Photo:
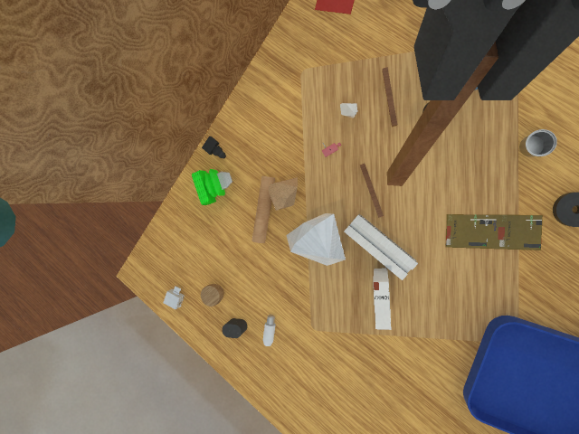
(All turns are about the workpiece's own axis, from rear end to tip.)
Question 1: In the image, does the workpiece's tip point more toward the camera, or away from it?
Away
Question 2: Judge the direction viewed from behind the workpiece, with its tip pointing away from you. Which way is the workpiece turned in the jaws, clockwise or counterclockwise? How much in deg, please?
5° clockwise
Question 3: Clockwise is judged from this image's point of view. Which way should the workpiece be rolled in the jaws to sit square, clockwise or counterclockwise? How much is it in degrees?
5° counterclockwise
